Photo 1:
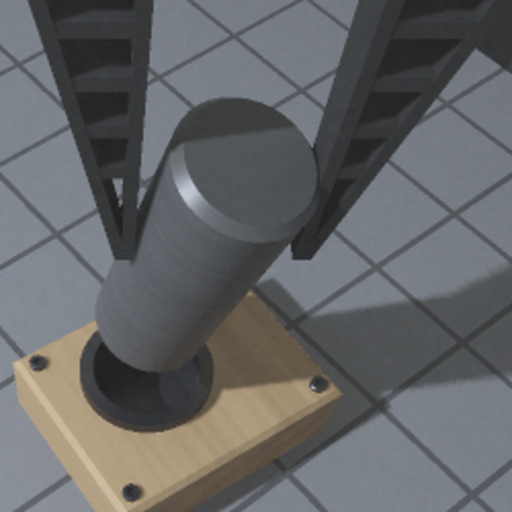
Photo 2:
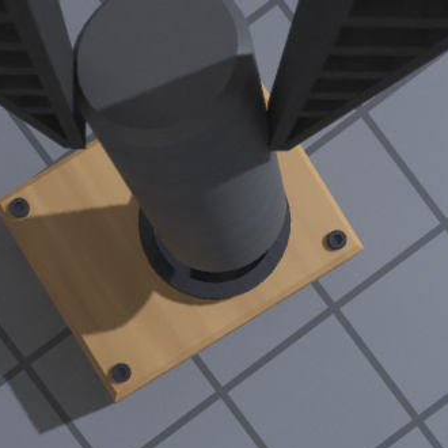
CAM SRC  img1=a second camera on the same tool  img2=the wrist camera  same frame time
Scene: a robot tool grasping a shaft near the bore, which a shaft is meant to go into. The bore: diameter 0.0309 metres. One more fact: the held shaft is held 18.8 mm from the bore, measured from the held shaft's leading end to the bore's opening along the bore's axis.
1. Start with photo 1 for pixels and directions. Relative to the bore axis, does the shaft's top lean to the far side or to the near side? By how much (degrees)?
near side, 9 deg
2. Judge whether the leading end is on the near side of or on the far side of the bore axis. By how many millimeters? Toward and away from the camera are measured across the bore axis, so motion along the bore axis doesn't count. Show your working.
Leading end at x=149, y=321, bore at x=146, y=367
Gap along the axis ≈ 18.8 mm
Pushed straight in, it lands at x=144, y=362
Its miss has a component of 4.3 px to the far side
Scale that way ≈ 2.94 px/mm
Offset = 4.3 / 2.94 = 1.5 mm
Answer: far side, 1.5 mm
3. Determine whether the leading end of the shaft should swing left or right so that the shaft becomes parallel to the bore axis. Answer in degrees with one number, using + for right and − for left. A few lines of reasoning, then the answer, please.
Leading end at x=149, y=321
50 mm back along its center line: x=221, y=209
If it were straight, that would be at x=167, y=165
The difference has a component of 58.5 px right
At about 4.95 px/mm, that's 58.5 / 4.95 = 11.8 mm
Its top leans asin(11.8 / 50) = 14° that way, so its leading end points left
Answer: 14
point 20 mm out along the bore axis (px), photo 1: x=152, y=323
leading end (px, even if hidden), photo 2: x=221, y=212
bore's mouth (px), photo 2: x=214, y=221
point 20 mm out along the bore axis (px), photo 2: x=218, y=204
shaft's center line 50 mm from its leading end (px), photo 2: x=175, y=100
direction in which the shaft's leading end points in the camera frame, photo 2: [0.21, 0.19, 0.96]
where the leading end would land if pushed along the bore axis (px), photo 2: x=217, y=227
